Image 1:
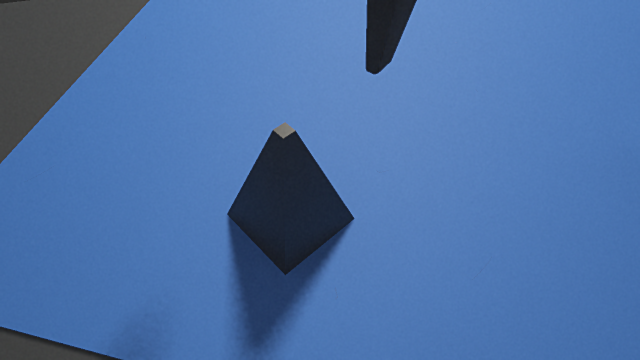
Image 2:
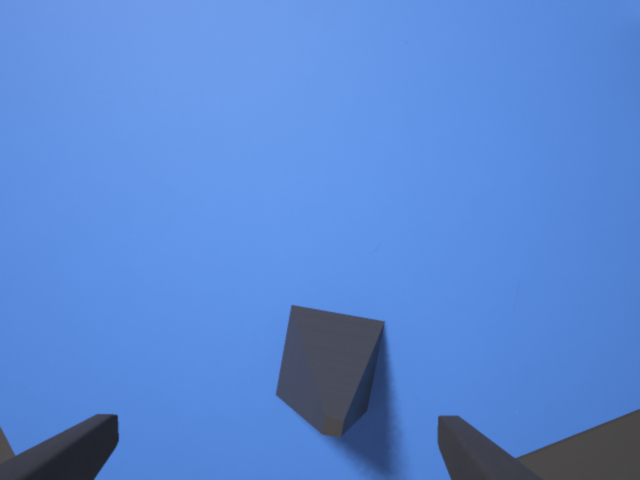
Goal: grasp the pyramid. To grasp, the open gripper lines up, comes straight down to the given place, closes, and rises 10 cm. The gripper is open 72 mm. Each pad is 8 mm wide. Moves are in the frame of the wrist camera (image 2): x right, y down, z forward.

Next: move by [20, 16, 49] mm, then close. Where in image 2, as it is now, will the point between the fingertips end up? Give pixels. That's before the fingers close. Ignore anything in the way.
[349, 408]

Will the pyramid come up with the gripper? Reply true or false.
true

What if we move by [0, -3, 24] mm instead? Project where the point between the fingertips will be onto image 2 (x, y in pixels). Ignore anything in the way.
[286, 379]

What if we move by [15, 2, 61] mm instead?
[334, 357]
